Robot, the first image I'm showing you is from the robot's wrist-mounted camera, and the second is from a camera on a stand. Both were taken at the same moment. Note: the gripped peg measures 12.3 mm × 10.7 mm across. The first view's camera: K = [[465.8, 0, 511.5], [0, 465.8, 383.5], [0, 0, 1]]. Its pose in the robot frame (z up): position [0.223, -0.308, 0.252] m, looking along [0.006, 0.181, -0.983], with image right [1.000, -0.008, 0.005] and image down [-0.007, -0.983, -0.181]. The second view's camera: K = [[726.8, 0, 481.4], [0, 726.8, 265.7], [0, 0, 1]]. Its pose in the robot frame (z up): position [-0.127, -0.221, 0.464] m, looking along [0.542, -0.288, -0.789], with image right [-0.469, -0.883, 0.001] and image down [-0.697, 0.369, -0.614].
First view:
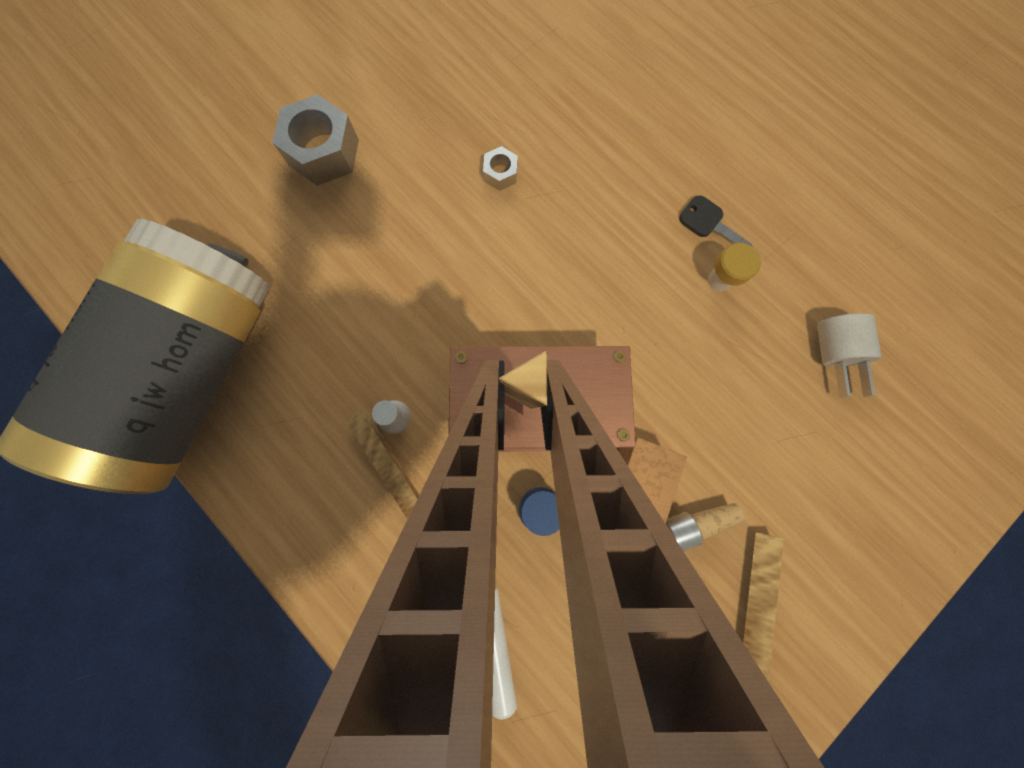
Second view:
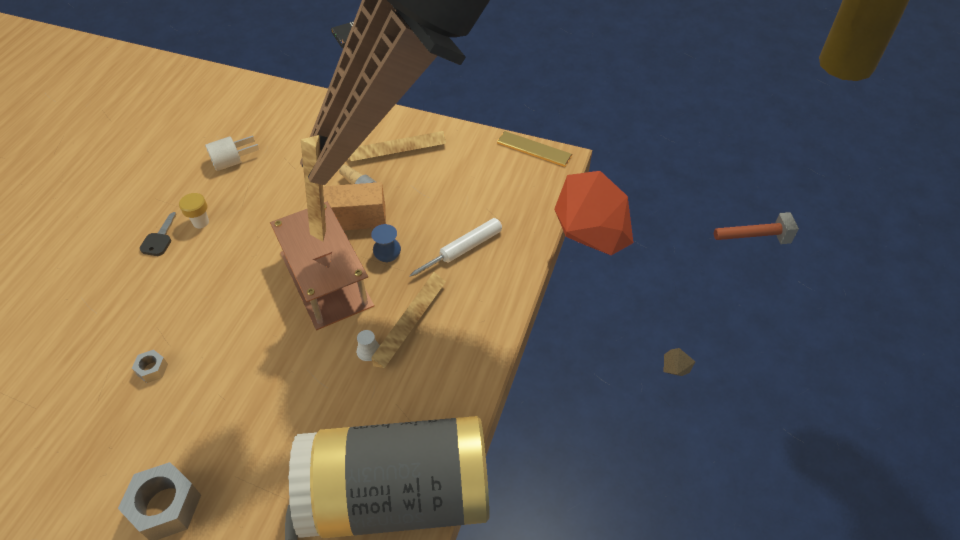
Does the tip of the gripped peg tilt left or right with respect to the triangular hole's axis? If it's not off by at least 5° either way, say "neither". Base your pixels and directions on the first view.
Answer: neither
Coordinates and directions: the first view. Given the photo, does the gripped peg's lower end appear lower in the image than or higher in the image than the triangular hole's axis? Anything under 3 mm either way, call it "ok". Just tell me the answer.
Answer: ok
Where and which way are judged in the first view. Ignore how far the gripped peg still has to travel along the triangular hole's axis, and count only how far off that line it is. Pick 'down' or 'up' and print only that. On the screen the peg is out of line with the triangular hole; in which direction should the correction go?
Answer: up
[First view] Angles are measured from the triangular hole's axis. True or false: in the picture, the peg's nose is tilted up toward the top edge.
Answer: True
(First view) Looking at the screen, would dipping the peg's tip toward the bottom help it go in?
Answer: Yes
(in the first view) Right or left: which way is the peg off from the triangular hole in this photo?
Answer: It's off to the right.
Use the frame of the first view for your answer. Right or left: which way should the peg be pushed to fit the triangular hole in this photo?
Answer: It should be pushed to the left.
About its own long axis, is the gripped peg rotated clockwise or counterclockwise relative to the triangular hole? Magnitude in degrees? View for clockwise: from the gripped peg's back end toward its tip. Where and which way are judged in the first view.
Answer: 0°
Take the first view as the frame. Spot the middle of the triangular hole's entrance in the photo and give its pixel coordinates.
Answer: [513, 398]
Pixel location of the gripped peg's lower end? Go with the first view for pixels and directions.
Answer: [522, 394]
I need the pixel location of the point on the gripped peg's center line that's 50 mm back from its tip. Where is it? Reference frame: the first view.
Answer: [525, 387]
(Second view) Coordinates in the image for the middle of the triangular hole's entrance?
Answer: [324, 259]
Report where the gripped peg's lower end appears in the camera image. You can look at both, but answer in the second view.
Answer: [319, 235]
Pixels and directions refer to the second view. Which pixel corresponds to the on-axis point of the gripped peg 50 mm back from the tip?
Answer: [315, 185]
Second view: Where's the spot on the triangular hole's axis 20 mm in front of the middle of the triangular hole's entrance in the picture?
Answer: [319, 242]
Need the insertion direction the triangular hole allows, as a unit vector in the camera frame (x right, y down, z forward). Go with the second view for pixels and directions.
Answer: [0.00, 0.61, 0.79]
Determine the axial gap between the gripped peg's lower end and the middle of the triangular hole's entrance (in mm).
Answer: 23 mm
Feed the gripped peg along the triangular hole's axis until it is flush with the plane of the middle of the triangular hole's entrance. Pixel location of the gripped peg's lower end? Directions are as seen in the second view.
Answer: [325, 255]
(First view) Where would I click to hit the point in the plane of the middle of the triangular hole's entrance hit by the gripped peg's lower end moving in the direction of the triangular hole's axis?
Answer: [520, 402]
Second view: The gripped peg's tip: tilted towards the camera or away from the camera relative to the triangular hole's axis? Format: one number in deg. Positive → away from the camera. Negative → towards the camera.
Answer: -1
